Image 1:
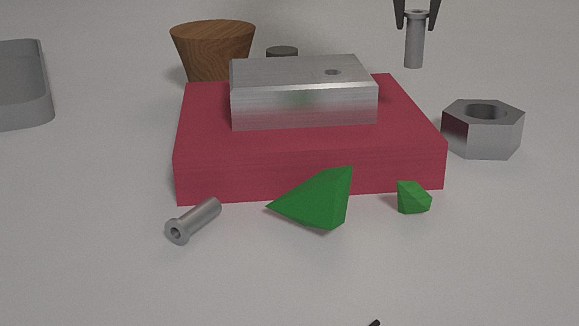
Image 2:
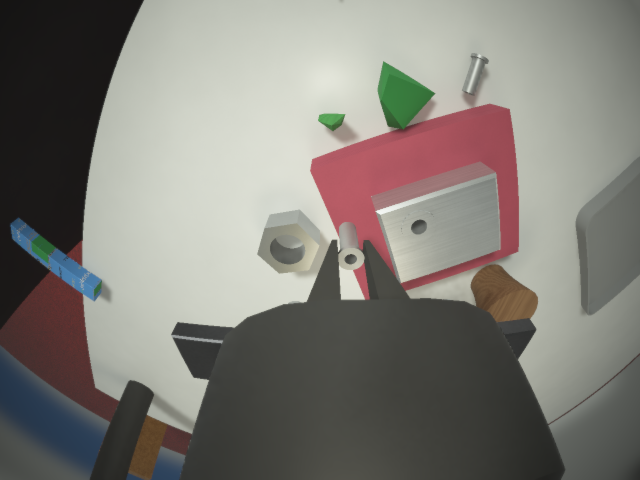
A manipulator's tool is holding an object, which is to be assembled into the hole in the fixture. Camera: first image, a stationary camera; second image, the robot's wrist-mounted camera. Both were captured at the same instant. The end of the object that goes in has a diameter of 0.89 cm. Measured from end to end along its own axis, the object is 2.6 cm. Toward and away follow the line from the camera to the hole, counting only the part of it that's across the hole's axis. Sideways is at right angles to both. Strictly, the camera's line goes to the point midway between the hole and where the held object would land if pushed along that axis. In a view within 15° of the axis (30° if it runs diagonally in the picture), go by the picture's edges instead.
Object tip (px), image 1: [412, 66]
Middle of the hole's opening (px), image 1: [332, 72]
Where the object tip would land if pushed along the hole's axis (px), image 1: [412, 78]
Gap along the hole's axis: 6.1 mm
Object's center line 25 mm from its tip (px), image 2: [350, 257]
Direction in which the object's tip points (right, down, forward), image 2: [0.03, -0.54, 0.84]
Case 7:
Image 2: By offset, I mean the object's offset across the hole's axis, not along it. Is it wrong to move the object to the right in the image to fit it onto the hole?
No
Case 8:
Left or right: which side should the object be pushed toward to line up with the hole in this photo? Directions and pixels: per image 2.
right
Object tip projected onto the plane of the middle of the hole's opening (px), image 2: [346, 223]
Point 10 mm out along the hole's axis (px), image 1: [332, 52]
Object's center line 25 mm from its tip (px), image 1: [416, 14]
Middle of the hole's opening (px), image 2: [419, 227]
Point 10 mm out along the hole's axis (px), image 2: [424, 236]
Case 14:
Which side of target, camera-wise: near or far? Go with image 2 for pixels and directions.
Near.
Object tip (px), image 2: [347, 229]
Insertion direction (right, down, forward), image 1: [0.02, 0.90, 0.44]
